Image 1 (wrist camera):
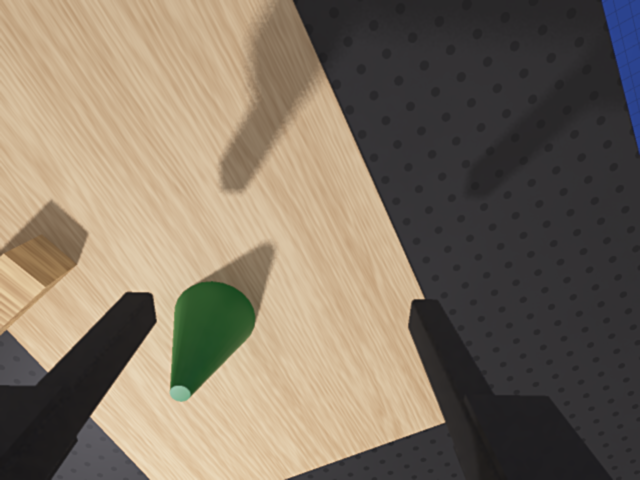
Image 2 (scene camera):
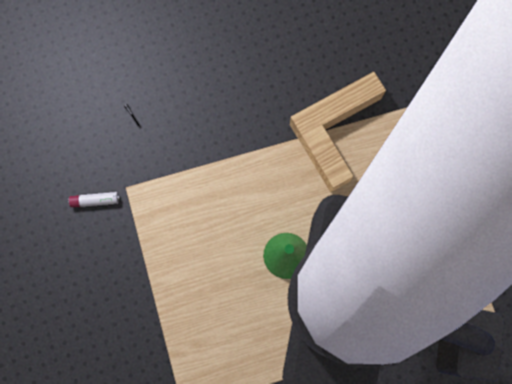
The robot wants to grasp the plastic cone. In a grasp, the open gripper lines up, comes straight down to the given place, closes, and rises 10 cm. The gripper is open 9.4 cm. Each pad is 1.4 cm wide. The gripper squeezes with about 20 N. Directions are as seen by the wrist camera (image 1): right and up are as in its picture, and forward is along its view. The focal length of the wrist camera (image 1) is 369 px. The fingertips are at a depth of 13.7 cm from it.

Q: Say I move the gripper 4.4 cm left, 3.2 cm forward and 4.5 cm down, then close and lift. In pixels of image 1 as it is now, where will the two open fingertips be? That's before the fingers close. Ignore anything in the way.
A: [90, 394] and [297, 398]

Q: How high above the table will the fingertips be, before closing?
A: 3.6 cm

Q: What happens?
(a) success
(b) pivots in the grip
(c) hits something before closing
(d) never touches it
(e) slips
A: d

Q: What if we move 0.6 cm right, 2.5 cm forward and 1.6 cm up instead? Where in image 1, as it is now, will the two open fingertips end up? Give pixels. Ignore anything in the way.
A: [194, 259] and [408, 265]

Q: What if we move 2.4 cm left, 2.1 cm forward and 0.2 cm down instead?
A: [122, 303] and [342, 308]

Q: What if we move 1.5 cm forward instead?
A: [171, 301] and [400, 306]

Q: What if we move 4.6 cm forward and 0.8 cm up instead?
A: [196, 274] and [387, 279]

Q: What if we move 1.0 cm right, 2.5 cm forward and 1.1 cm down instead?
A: [205, 322] and [418, 327]

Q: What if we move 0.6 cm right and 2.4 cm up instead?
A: [172, 241] and [425, 248]

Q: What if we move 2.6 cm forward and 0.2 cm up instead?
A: [182, 293] and [394, 298]
